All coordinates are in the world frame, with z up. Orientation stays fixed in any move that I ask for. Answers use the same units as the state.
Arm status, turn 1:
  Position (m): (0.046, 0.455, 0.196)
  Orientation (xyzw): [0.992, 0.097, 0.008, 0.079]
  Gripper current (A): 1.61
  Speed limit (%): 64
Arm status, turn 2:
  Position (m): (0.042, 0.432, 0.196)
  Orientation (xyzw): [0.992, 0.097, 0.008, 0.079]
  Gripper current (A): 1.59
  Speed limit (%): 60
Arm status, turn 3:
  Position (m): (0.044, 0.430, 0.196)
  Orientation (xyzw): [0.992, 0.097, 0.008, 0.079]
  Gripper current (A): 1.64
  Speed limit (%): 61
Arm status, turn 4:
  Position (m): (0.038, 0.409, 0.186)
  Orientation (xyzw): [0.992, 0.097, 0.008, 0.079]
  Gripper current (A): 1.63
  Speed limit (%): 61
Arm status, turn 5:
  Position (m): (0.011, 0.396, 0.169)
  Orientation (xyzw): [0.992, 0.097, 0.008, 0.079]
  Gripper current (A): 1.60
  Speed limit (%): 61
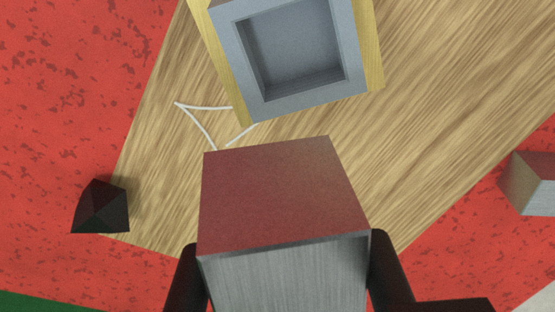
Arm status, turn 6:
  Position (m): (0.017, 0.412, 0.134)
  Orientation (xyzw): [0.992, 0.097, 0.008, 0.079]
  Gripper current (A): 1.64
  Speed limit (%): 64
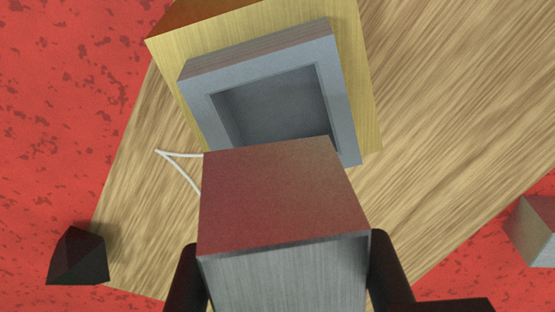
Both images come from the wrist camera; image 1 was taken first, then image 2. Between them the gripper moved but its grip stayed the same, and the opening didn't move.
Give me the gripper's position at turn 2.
(0.042, 0.432, 0.196)
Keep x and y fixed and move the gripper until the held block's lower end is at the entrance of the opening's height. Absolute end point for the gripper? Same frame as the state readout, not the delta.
(0.017, 0.412, 0.099)
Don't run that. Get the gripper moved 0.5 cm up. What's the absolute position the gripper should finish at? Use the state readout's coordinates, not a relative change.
(0.017, 0.412, 0.139)
